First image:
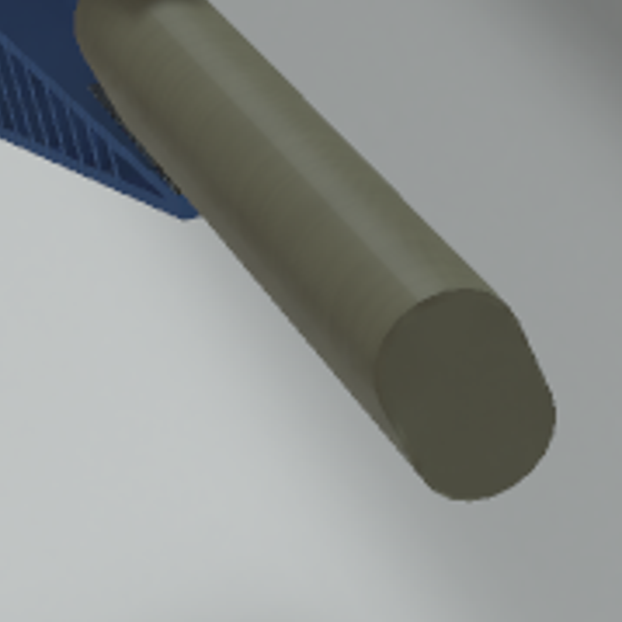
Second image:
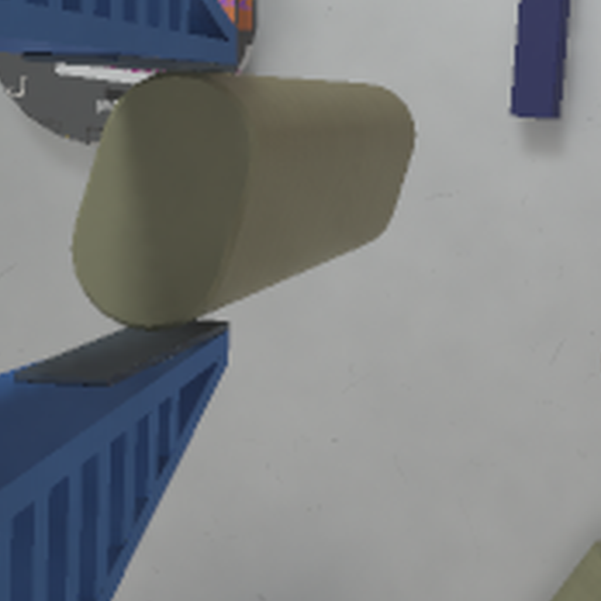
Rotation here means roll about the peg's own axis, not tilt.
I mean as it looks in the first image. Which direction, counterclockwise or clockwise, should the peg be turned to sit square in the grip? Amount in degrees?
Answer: clockwise, 16 degrees
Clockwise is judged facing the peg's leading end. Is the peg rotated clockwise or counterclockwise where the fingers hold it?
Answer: counterclockwise
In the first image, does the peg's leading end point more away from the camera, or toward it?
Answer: toward
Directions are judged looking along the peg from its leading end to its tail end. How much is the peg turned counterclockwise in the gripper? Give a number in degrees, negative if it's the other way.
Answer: 16
